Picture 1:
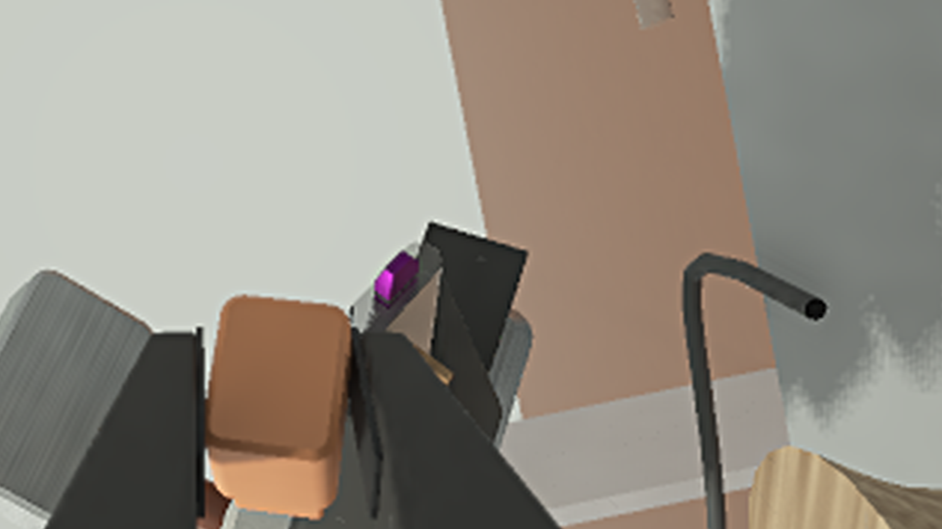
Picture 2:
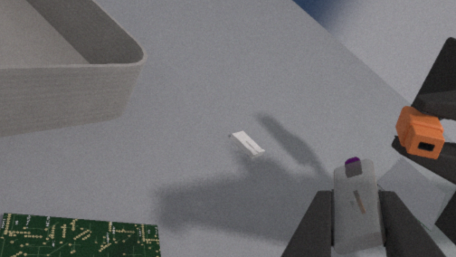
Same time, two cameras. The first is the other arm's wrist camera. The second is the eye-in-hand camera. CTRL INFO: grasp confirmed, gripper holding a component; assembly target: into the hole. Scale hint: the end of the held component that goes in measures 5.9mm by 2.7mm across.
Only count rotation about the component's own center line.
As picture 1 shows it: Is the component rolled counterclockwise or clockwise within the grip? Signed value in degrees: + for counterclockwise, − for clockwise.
-20
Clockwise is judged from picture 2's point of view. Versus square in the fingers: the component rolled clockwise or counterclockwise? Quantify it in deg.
counterclockwise, 20°
